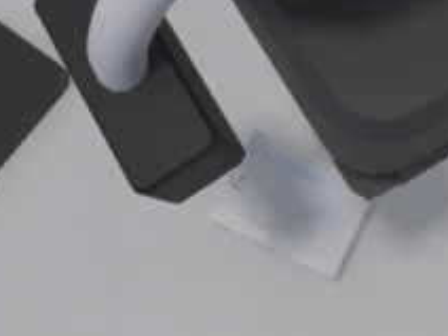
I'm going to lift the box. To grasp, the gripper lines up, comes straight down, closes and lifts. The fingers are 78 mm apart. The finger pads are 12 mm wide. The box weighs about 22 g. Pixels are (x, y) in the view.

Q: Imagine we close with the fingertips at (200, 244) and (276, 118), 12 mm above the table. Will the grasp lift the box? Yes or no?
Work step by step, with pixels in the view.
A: Way in: clear.
The fingers overlap it by 12 mm from their tips.
Width at the pads: 51 mm
Once gripped, the pads press on it head-on.
Weight: about 22 g
Center of mass: (294, 206), 33 mm horizontally from the middle of where it's gripped
The pads can hold that.
Answer: Yes
